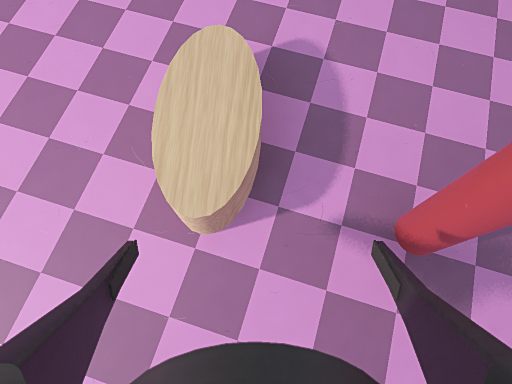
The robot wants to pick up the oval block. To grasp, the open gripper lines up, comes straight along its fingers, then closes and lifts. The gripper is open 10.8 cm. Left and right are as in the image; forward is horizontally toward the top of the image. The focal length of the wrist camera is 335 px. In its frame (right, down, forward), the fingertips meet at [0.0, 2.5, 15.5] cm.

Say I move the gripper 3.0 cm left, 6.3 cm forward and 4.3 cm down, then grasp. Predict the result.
It's held firmly, and lifts cleanly.

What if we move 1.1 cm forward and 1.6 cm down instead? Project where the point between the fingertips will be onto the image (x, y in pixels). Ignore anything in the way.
[255, 231]

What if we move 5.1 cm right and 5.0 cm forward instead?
[353, 150]

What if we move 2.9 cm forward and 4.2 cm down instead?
[255, 213]

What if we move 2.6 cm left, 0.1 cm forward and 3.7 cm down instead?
[208, 258]
